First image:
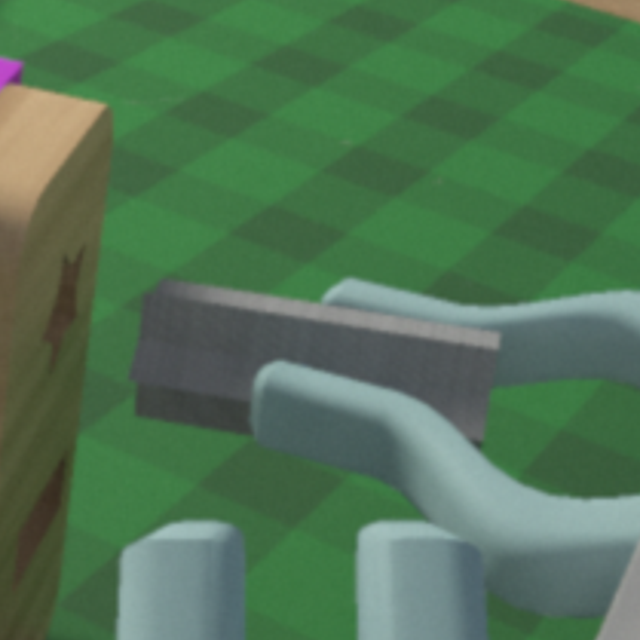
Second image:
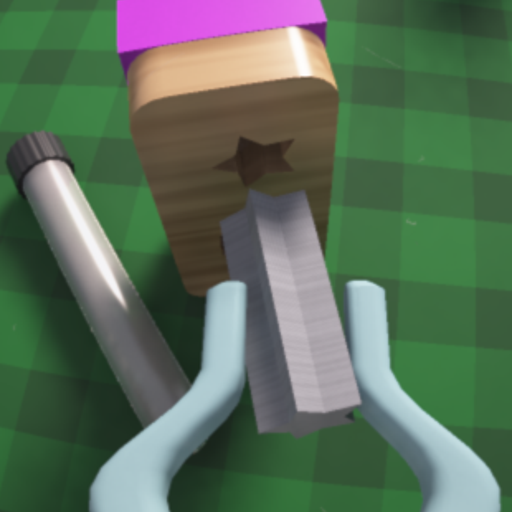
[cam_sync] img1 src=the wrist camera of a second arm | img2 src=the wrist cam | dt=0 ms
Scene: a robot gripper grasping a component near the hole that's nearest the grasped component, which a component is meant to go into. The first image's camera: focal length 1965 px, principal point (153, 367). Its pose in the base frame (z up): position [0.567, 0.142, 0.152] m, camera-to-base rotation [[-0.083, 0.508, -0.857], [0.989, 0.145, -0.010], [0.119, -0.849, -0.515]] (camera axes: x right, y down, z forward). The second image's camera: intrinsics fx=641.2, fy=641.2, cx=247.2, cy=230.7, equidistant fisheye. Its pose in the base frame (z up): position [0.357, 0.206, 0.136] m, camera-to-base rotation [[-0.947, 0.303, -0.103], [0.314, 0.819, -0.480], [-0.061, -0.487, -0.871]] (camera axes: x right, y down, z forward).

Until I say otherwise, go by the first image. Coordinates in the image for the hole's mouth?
(64, 305)
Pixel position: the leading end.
(144, 344)
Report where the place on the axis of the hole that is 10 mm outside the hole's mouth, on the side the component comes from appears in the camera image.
(135, 322)
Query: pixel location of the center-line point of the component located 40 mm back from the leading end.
(439, 393)
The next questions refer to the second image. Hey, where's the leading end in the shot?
(266, 213)
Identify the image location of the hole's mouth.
(257, 161)
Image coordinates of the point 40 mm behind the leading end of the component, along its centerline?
(306, 389)
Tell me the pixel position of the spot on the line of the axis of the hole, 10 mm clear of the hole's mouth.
(264, 199)
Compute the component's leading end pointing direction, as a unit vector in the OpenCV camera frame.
[-0.17, -0.82, 0.54]
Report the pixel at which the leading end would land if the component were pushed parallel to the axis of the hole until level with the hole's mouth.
(258, 168)
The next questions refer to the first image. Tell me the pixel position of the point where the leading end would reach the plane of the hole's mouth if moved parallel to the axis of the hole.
(62, 324)
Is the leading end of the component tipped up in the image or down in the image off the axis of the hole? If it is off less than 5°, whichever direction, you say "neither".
neither
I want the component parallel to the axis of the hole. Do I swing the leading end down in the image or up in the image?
Up
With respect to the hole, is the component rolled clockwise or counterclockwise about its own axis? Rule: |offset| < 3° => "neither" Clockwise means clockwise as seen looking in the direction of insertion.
neither
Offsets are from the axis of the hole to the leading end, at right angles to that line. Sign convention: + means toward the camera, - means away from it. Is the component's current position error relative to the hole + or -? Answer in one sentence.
The error is -.
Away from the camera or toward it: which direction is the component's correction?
Toward the camera.
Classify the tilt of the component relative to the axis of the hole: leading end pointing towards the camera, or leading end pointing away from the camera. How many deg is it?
0°
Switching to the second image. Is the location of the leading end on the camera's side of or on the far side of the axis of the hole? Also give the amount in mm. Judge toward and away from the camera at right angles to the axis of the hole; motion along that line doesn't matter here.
Far side, 3 mm
